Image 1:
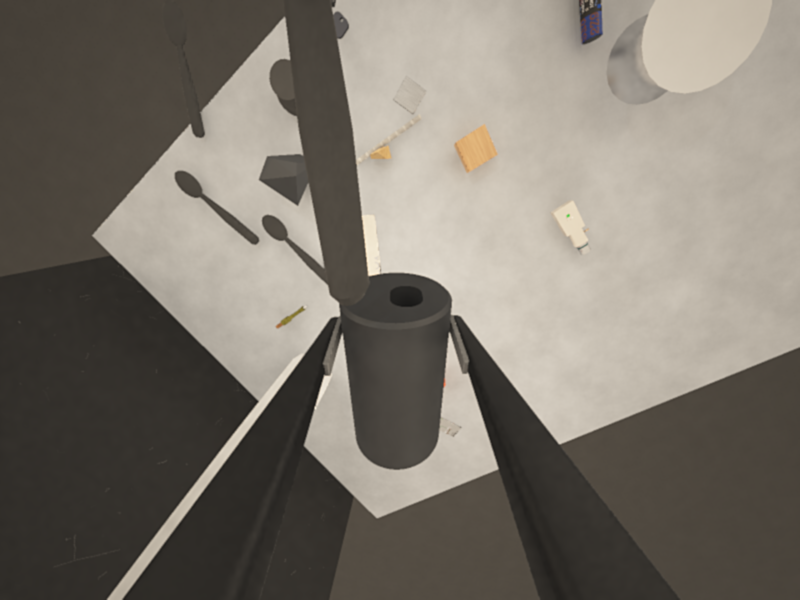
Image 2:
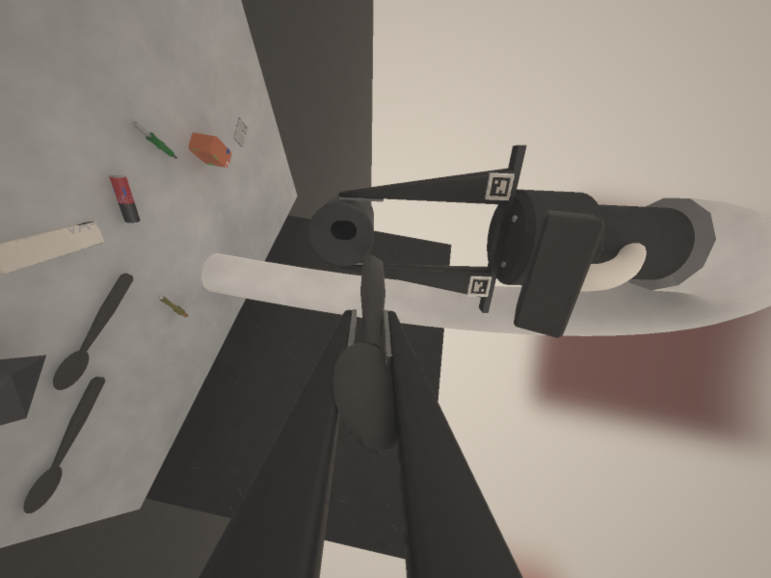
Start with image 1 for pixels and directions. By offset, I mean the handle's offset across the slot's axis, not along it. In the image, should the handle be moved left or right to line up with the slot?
Right
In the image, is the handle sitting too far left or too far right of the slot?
Left
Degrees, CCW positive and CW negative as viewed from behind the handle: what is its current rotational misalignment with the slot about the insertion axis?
-29.9°
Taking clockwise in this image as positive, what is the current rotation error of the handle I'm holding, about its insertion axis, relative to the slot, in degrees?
+29.9°
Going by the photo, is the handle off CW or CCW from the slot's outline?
It's off 29.9° CW.
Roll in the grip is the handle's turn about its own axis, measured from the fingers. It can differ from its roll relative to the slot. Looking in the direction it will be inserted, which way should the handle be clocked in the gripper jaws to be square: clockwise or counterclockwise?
Counterclockwise
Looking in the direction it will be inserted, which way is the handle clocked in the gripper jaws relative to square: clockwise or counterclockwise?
Clockwise
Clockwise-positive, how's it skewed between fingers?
+29.9°
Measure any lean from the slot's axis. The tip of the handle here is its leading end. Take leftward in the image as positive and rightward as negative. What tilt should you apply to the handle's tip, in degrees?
2.3°
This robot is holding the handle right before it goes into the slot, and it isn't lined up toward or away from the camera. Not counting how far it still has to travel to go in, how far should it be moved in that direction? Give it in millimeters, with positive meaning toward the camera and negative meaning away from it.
-20.1 mm
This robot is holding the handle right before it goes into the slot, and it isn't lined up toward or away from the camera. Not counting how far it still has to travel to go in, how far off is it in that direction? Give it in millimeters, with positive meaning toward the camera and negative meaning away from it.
+20.1 mm
